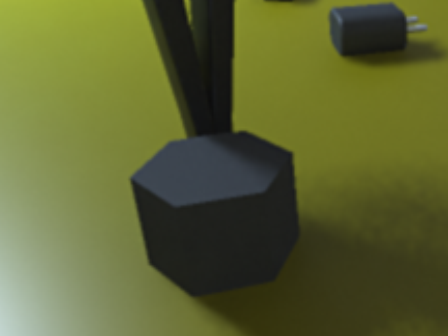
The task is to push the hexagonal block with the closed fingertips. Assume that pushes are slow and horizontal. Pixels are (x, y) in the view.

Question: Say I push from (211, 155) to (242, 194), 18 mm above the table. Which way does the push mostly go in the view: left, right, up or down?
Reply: down

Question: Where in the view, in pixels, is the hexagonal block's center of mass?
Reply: (220, 208)

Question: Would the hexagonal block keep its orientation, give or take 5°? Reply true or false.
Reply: false
